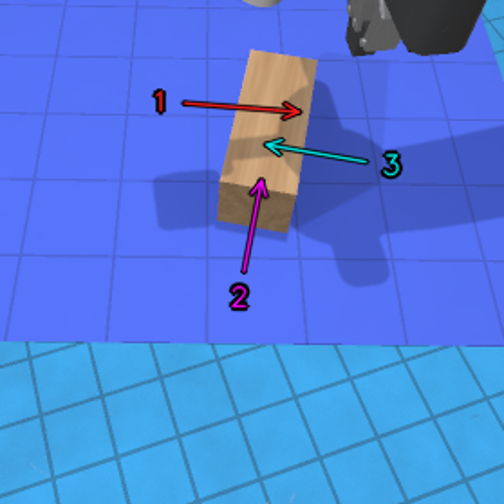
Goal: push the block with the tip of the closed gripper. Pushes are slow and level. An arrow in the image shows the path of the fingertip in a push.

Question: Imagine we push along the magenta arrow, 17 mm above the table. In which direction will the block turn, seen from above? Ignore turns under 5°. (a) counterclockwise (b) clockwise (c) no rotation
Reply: c

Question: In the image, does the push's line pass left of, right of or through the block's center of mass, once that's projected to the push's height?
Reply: Through it
